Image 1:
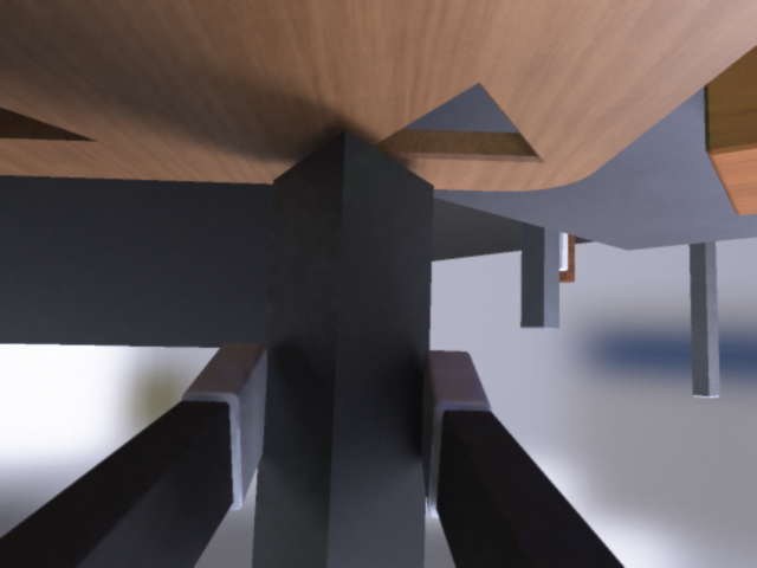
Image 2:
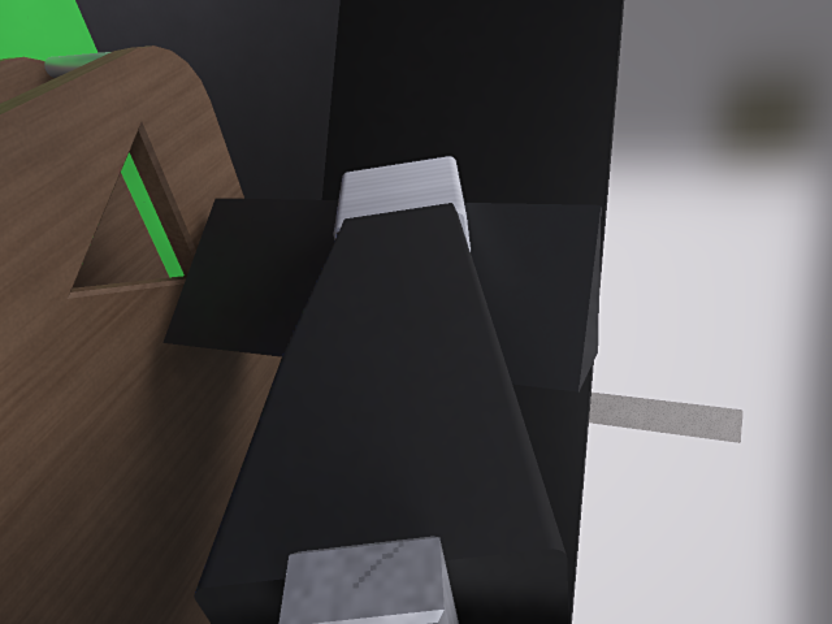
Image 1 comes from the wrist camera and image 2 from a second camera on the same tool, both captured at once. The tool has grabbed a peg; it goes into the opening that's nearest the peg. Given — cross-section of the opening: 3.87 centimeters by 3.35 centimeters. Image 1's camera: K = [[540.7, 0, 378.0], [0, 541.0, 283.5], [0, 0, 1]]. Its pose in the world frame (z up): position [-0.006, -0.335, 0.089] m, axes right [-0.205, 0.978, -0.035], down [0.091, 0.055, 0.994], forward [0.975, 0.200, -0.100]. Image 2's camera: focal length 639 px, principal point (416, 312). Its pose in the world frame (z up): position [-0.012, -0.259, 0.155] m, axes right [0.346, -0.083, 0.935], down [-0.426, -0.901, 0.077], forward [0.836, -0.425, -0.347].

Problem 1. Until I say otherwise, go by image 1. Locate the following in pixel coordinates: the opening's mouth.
(457, 139)

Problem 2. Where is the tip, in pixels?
(351, 168)

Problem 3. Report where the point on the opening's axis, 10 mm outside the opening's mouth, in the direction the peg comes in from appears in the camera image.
(456, 188)

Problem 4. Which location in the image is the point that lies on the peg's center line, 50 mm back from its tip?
(341, 401)

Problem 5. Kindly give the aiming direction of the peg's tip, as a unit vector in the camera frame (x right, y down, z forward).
[0.04, -0.99, 0.10]

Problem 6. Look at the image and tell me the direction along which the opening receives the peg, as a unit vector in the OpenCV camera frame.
[0.04, -0.99, 0.10]

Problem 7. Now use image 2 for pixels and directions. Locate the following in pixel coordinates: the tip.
(216, 287)

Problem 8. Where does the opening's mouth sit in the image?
(145, 233)

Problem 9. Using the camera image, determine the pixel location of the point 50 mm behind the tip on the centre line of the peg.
(400, 301)

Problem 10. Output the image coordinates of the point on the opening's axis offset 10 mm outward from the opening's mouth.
(182, 235)

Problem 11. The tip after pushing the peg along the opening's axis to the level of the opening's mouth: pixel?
(206, 286)

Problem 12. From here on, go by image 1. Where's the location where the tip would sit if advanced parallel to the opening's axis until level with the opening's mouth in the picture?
(352, 153)

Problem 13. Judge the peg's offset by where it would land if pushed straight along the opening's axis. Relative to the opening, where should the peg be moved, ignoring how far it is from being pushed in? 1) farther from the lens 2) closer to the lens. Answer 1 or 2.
2
